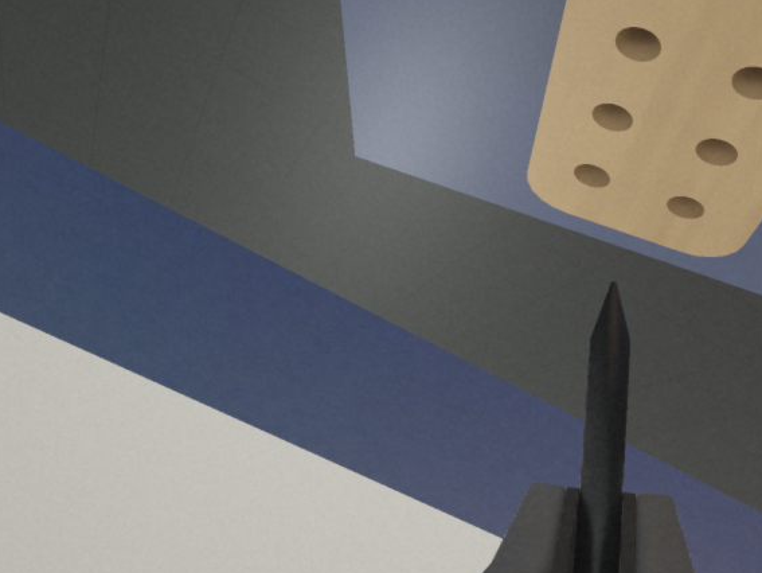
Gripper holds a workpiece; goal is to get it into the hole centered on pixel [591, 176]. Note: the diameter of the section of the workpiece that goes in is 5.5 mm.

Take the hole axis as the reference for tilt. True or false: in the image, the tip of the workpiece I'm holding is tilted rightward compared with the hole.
False
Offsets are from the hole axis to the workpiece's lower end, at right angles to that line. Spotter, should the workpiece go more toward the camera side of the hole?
No
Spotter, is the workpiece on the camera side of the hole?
Yes
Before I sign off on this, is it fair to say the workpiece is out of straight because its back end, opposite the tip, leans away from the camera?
Yes
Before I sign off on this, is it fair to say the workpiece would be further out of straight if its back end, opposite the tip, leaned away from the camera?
Yes
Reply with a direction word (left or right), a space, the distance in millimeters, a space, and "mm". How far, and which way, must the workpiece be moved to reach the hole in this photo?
left 7.9 mm
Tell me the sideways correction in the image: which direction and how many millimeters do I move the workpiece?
Left, 7.9 mm
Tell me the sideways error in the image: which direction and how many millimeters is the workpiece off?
Right, 7.9 mm
